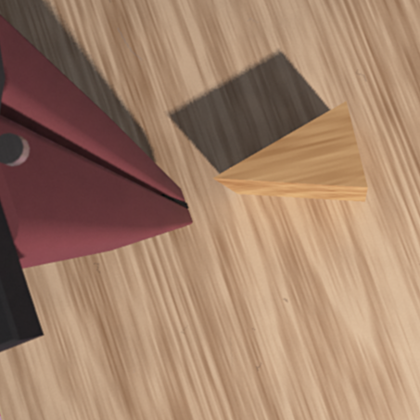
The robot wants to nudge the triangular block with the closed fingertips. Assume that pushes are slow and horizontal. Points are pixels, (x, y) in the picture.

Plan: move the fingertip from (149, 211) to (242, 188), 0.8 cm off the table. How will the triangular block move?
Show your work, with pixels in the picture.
In the picture, it goes mostly right.
The center of mass is at (313, 166). Projected to the push's height, it's at (315, 171).
The push's line passes through the center of mass.
Pushing right, through the center of mass, slides it with almost no turn.
Answer: It slides along with almost no turn.
